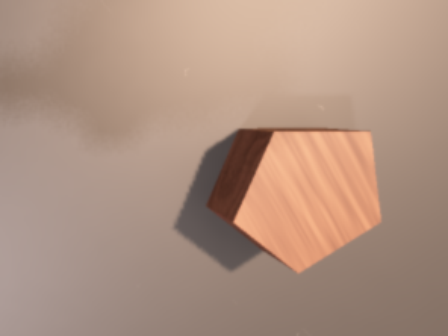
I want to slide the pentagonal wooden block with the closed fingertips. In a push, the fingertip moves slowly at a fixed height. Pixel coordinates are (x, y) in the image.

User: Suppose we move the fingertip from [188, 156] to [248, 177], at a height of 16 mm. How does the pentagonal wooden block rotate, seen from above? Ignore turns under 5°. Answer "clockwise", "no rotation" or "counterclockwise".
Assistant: no rotation
